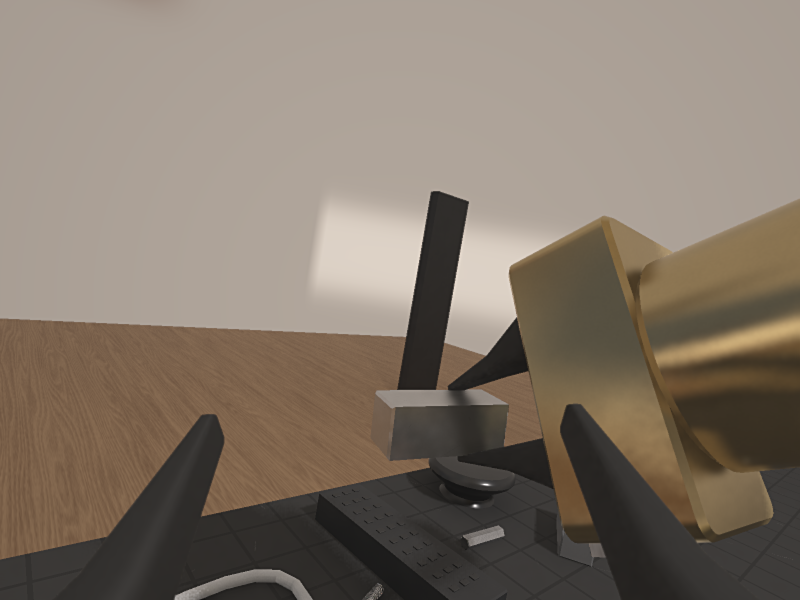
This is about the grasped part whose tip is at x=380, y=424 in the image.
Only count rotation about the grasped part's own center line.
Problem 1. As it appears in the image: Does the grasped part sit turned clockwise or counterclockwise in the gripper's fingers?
Clockwise
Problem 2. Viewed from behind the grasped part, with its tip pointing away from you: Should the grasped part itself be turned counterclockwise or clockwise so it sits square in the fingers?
Clockwise
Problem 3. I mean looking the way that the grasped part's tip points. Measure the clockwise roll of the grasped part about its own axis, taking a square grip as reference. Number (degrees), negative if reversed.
-31
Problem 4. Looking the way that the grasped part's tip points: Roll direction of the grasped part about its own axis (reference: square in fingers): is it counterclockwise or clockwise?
Counterclockwise
